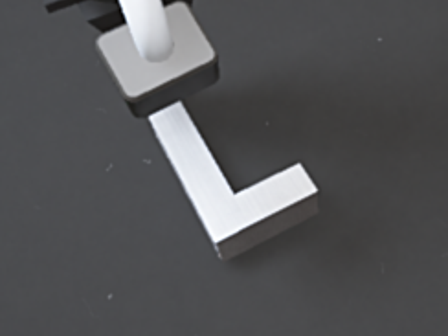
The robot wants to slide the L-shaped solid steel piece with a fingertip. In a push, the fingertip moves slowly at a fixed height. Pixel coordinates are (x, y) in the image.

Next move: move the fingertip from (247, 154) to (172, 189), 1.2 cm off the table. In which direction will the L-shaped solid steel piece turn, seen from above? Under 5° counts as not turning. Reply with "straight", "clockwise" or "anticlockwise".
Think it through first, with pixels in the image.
In the image, it goes mostly left.
The center of mass is at (221, 184).
The push's line passes above the center of mass.
Pushing left, above the center of mass, turns it counterclockwise.
Answer: anticlockwise
